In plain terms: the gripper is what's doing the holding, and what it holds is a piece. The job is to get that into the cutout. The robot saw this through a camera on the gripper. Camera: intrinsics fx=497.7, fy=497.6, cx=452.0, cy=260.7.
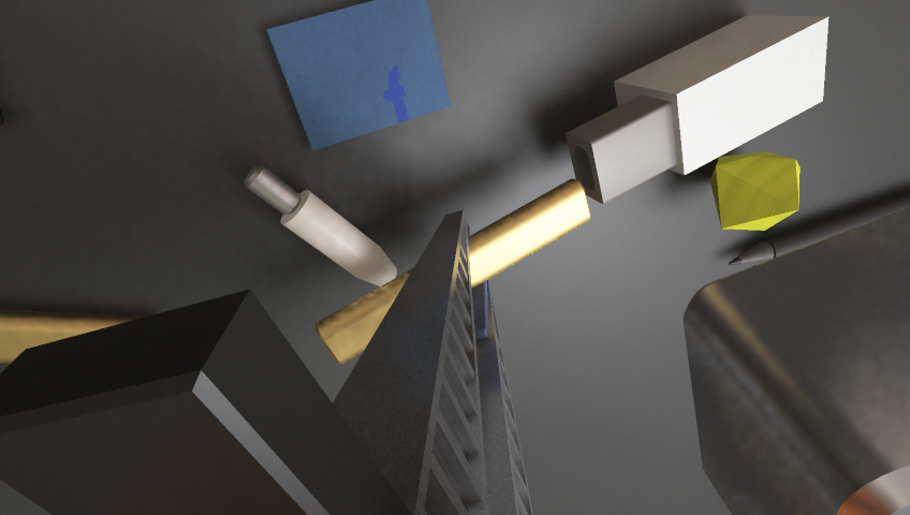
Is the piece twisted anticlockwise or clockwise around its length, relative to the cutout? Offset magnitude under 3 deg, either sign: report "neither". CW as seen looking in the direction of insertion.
neither
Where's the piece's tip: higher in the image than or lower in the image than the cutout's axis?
lower
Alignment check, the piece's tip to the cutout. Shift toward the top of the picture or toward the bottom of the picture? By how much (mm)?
6 mm up
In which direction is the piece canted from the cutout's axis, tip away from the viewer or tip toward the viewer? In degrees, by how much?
1 deg away
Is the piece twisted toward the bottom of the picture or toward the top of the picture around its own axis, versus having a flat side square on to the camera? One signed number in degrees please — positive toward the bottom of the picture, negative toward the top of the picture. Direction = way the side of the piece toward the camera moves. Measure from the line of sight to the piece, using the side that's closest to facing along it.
34
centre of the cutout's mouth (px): (584, 168)
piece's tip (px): (581, 198)
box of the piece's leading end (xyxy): [573, 179, 590, 217]
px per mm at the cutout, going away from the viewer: 1.9
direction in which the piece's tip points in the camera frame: [0.86, -0.49, 0.14]
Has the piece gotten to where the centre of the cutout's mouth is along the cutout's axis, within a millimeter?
no
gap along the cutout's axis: 4 mm
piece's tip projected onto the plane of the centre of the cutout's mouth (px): (595, 191)
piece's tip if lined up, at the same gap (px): (570, 175)
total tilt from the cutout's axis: 2 deg
